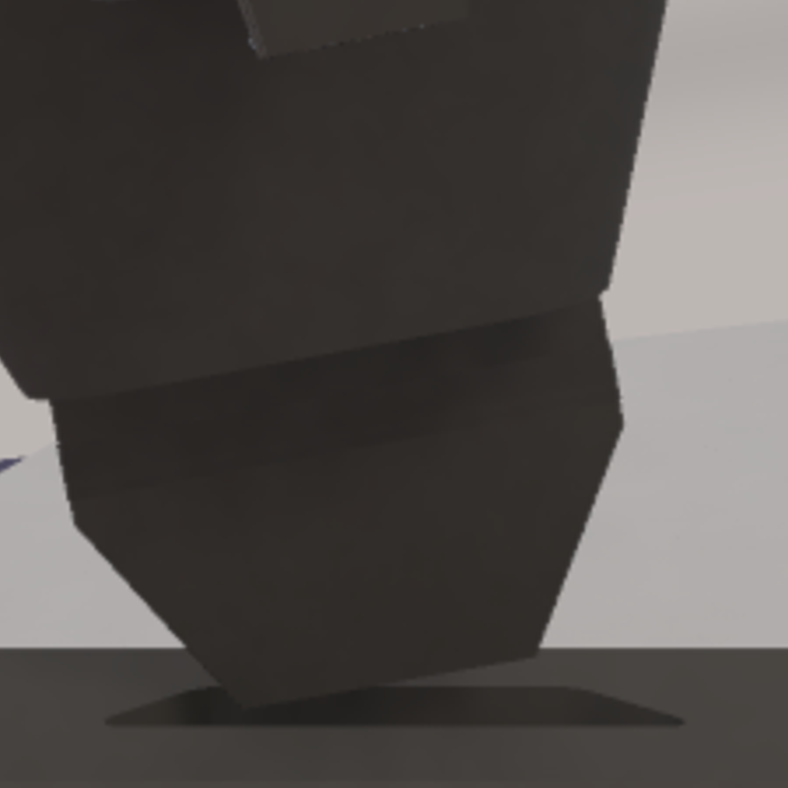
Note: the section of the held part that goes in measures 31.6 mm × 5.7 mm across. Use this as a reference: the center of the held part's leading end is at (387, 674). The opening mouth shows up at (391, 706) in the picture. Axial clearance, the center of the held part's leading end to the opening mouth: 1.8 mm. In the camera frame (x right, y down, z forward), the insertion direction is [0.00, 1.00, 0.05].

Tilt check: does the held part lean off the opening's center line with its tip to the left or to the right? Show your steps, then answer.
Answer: Tip at (387, 674)
30 mm back along its center line: (289, 167)
If it were straight, that would be at (389, 157)
The difference has a component of 99.4 px to the left
At about 17.49 px/mm, that's 99.4 / 17.49 = 5.7 mm
Its rear end leans asin(5.7 / 30) = 11° that way, so its tip points to the right
So: Right
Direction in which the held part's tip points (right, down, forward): [0.19, 0.98, 0.05]
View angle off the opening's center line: 71°
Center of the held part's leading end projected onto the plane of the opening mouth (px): (387, 705)
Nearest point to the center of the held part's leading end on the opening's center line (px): (391, 675)
